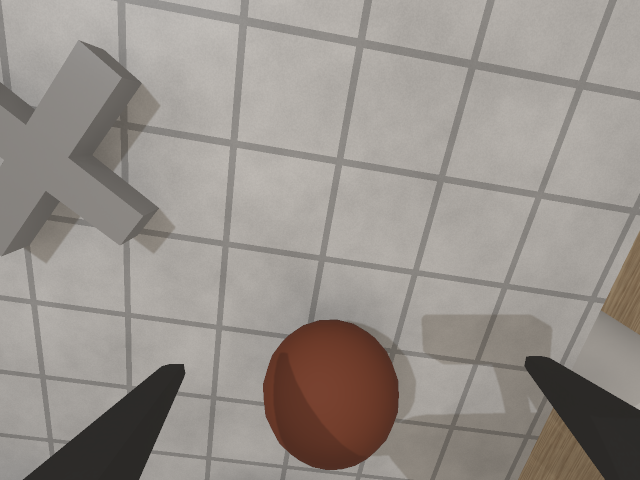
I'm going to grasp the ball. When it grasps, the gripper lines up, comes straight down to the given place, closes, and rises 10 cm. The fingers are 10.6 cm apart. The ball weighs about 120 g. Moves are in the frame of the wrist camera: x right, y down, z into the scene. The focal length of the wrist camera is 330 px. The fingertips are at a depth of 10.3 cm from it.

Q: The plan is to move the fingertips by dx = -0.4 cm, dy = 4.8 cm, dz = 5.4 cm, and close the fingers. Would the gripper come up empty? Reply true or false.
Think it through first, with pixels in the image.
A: Open fingertips: (222, 425) and (446, 420)
Their height above the table: 6.0 cm
Way in: clear.
The fingers overlap it by 1.3 cm from their tips.
They meet a corner or a slope.
That's too steep for friction to hold.
Answer: true

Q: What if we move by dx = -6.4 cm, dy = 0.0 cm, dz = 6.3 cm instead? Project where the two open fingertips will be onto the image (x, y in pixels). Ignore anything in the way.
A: (108, 319) and (319, 315)

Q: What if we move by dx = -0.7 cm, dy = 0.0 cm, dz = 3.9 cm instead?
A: (205, 333) and (452, 327)
